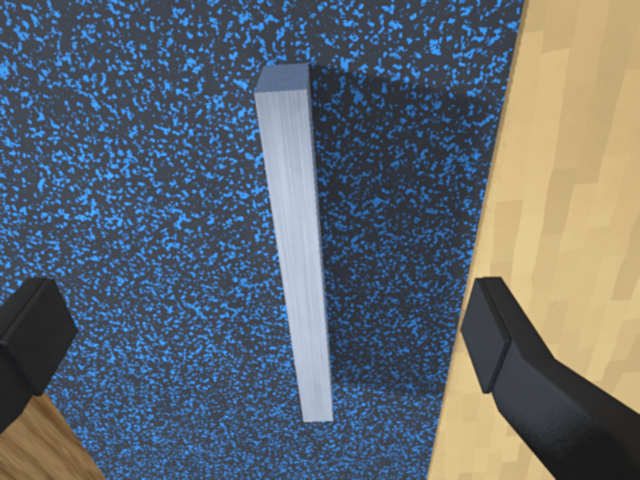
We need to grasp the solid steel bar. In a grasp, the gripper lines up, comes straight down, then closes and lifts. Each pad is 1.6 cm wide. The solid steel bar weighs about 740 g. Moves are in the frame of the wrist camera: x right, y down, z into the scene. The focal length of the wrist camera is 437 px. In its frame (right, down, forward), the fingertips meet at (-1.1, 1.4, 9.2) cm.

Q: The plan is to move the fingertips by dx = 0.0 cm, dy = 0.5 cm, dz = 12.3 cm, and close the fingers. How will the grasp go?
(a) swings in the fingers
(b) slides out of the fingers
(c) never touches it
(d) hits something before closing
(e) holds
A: e

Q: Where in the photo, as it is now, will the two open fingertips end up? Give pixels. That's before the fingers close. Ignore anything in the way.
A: (212, 277) and (383, 277)

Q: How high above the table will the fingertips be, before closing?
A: 0.7 cm

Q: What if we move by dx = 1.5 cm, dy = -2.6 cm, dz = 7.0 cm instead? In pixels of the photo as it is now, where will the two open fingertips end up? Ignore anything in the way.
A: (216, 207) and (443, 206)

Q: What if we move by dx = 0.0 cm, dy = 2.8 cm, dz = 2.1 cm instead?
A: (114, 401) and (439, 400)

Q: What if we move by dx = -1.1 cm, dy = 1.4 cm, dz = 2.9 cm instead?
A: (89, 340) and (391, 339)

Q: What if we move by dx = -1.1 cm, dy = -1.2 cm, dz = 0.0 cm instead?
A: (15, 248) and (414, 247)
